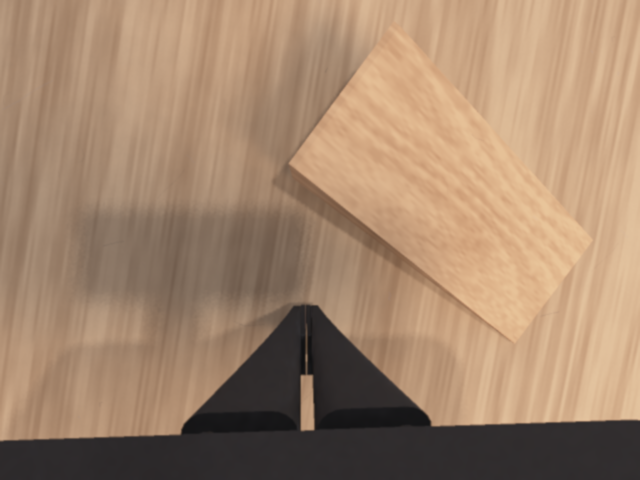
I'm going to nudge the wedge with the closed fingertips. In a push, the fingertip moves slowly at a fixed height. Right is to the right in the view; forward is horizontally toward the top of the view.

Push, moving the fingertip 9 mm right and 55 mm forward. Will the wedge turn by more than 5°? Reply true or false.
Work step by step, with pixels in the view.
The push goes from (305, 322) to (331, 163).
In the view, it goes mostly up.
The center of mass is at (421, 182). Projected to the push's height, it's at (416, 184).
The push's line passes left of the center of mass.
Pushing up, left of the center of mass, turns it clockwise.
Answer: true

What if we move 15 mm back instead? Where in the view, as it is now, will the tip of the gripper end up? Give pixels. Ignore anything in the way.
(306, 366)
